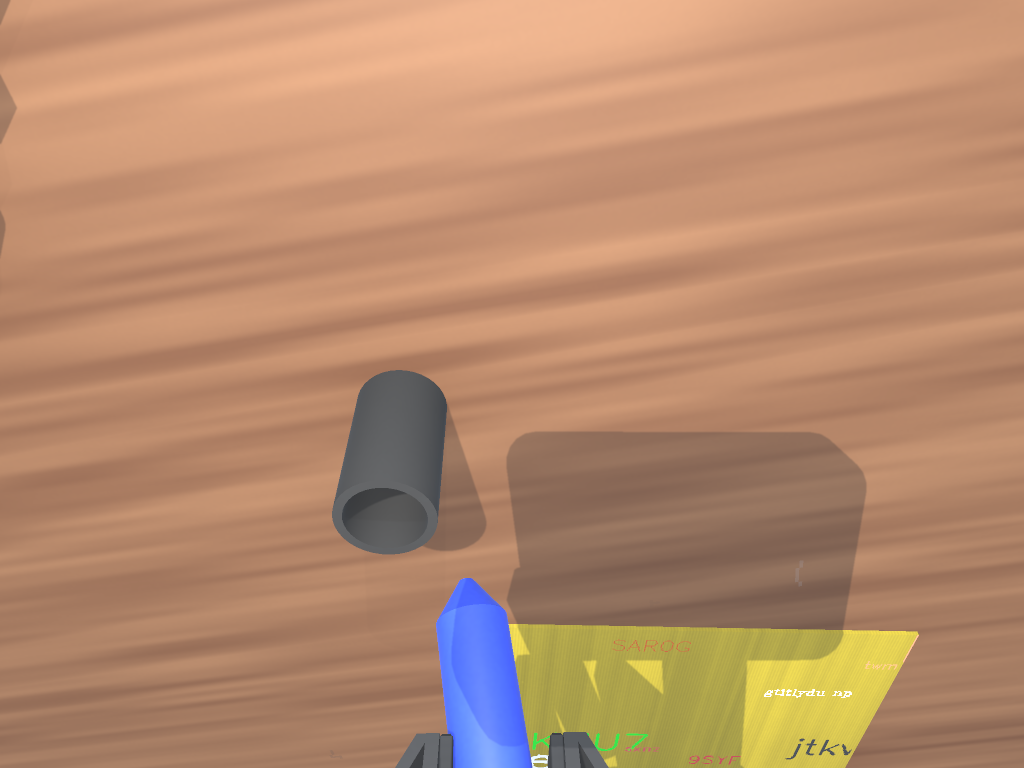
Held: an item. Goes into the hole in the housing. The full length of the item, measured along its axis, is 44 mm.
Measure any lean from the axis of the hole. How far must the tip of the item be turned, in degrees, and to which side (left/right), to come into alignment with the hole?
10 degrees, right
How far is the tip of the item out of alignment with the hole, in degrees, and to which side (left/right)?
10 degrees, left
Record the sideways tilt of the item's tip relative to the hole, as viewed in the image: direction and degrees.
Left, 10°
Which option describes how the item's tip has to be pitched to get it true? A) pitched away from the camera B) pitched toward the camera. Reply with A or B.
A
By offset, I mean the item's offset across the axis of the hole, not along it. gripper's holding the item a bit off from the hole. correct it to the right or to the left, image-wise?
to the left
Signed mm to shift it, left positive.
11.5 mm
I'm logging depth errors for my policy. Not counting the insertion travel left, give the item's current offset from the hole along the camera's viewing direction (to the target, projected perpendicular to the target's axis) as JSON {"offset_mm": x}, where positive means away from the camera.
{"offset_mm": 3.0}
